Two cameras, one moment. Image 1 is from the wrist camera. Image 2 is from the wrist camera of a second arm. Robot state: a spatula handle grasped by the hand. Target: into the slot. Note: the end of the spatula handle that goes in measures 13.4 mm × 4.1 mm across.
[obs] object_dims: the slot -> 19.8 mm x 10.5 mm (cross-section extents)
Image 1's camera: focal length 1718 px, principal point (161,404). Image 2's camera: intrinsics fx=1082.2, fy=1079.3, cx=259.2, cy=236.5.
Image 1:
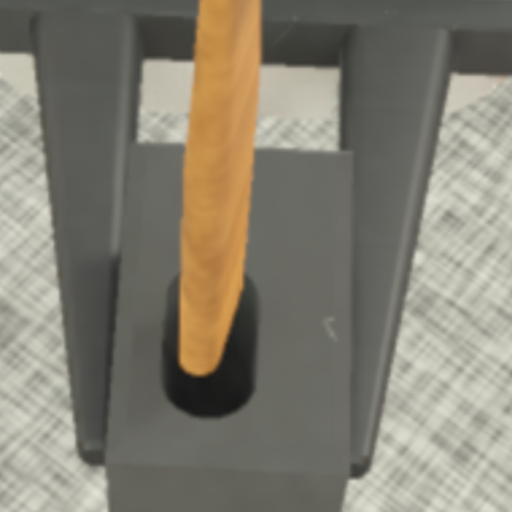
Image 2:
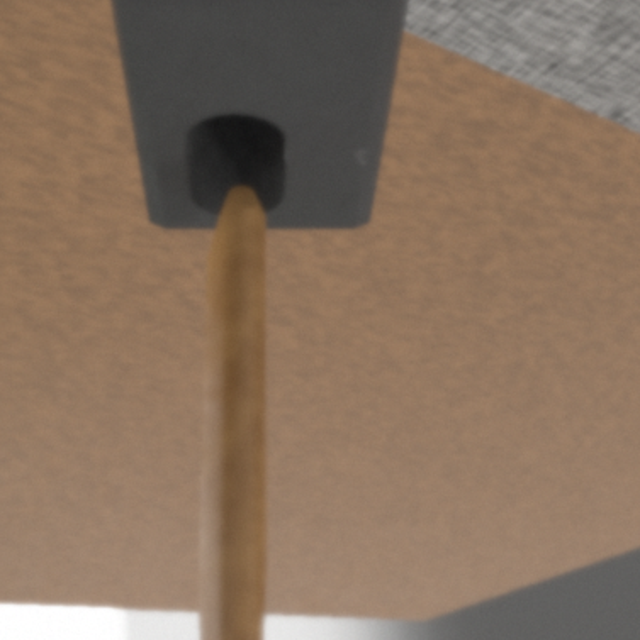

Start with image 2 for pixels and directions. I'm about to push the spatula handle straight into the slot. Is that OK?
Not yet. Roll the spatula handle 13.2 deg counterclockwise, as seen from its back end. Then slide it straight in.
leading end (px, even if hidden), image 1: (210,337)
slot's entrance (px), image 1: (210,338)
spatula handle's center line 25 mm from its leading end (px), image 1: (217,210)
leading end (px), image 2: (235,206)
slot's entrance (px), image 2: (236,169)
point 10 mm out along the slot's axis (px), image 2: (235,251)
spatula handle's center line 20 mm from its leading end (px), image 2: (233,383)
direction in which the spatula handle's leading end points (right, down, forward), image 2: [0.00, -0.88, 0.48]
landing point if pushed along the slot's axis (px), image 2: (236,178)
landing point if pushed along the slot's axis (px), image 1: (209,353)
